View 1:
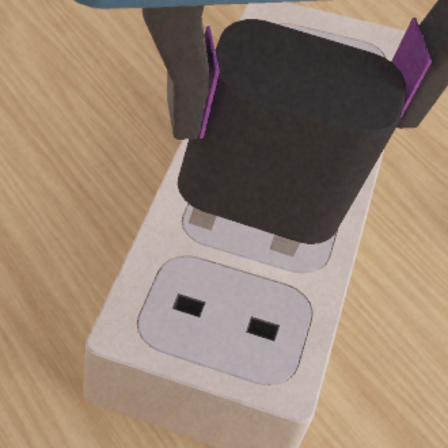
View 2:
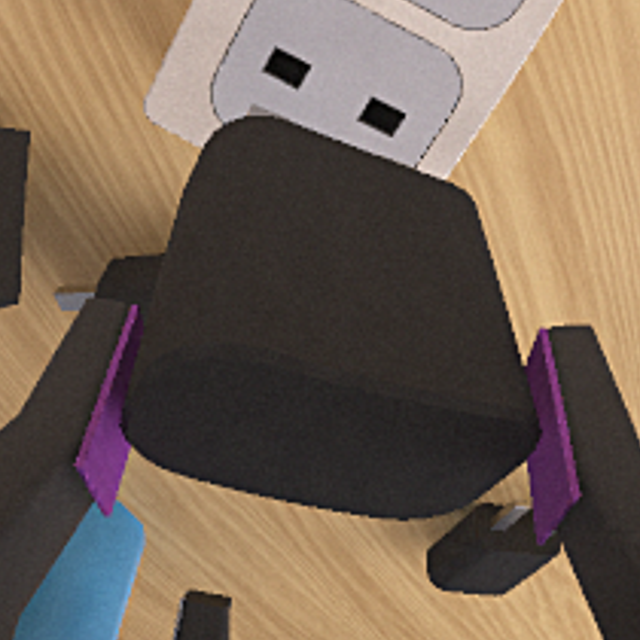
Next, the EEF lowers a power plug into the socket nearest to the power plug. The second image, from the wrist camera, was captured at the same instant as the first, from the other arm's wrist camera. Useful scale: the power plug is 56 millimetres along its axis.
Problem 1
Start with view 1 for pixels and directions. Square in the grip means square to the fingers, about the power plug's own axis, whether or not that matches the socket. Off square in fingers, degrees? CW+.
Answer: +24°
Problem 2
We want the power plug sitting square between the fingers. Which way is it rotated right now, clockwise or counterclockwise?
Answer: Right now it's rotated clockwise, by 24°.
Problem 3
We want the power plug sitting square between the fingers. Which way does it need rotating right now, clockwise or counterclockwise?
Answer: It needs rotating counterclockwise, by 24°.
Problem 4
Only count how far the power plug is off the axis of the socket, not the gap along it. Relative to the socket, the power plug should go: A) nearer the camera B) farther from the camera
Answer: A
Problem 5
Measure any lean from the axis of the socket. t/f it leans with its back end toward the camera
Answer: true
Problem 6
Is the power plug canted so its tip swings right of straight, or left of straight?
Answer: Left
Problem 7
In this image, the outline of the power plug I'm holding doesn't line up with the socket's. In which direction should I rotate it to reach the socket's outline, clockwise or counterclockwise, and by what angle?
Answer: Clockwise, 3°.
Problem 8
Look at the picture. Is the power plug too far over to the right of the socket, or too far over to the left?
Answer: left
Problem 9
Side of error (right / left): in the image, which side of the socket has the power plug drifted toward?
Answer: Left
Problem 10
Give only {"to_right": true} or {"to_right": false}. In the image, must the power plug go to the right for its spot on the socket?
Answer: {"to_right": true}
